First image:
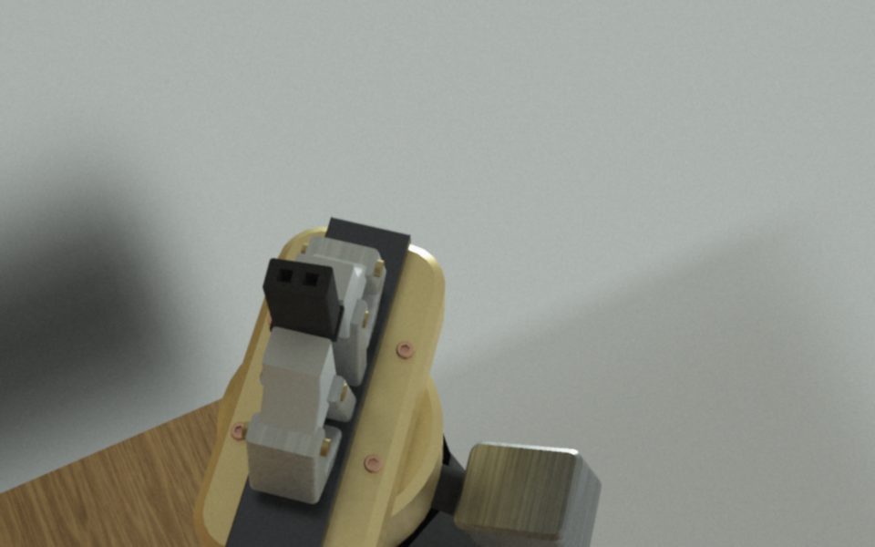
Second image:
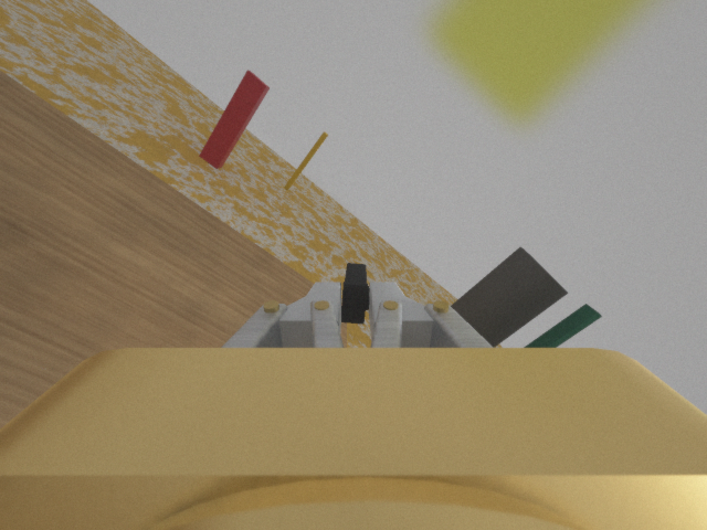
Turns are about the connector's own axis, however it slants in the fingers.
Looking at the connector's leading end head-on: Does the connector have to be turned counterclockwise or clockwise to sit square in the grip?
clockwise

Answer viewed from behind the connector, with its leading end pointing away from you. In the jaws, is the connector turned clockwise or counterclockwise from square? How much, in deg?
4° clockwise

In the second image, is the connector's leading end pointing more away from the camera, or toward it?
away

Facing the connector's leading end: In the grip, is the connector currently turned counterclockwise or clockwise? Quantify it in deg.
4° counterclockwise

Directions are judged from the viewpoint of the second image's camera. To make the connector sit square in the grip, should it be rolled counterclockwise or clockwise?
counterclockwise
